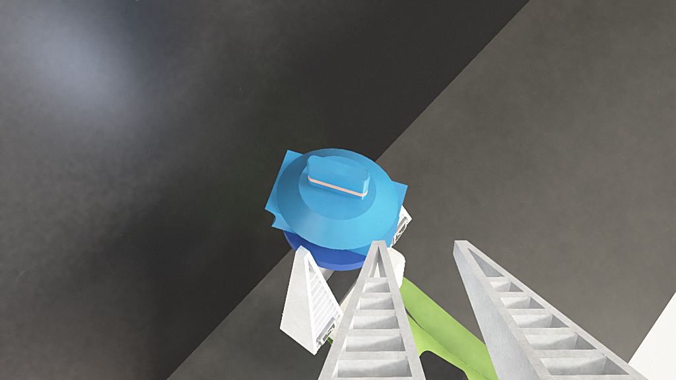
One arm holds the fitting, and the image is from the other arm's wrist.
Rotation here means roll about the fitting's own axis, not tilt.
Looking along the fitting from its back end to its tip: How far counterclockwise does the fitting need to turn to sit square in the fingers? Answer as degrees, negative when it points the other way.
+18.6
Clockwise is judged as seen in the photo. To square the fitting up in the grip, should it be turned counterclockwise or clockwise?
clockwise
